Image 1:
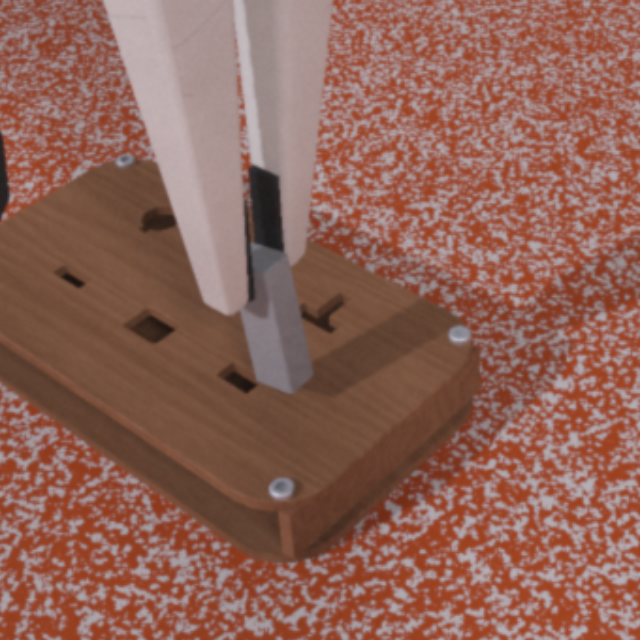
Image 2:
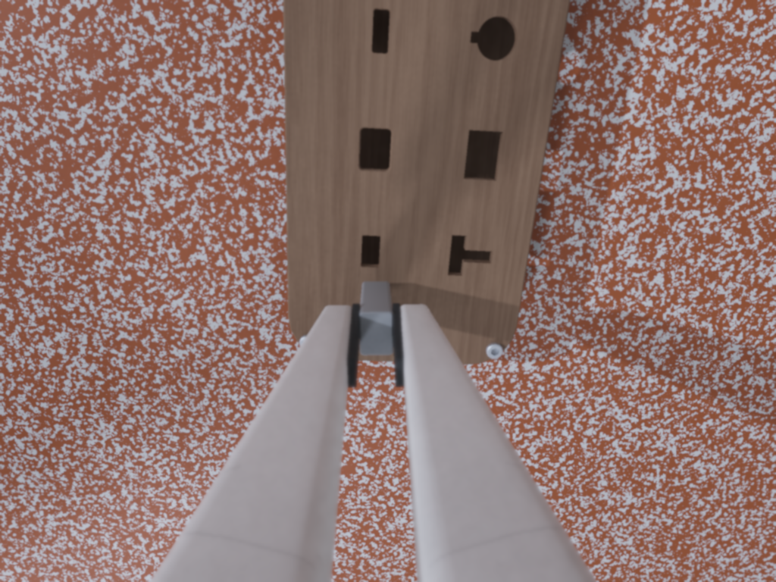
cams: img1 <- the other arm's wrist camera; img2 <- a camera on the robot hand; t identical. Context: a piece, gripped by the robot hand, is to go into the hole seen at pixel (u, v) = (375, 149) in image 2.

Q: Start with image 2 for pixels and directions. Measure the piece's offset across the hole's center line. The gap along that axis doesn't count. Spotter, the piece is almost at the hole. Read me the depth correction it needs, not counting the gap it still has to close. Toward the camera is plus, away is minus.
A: +37.1 mm
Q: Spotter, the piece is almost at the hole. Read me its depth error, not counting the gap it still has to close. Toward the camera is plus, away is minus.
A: -37.1 mm
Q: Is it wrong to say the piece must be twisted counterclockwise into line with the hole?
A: Yes
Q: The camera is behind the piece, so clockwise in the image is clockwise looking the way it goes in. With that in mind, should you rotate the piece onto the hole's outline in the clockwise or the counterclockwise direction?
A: Rotate it in the clockwise direction.
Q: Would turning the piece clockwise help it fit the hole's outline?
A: Yes.
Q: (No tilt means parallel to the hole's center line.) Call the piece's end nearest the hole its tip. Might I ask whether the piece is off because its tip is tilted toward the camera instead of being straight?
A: No
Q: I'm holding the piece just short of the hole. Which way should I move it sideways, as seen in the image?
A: Left.
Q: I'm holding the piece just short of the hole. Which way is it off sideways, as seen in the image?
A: Right.
